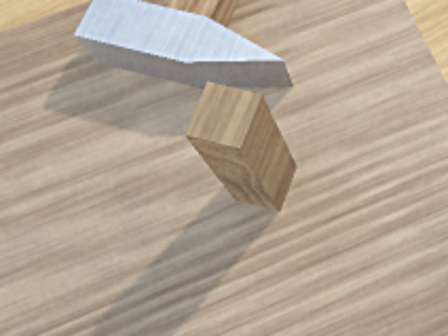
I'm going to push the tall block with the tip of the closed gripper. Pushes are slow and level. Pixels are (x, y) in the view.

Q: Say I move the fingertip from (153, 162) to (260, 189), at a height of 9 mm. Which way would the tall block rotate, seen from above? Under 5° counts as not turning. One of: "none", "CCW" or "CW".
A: CCW
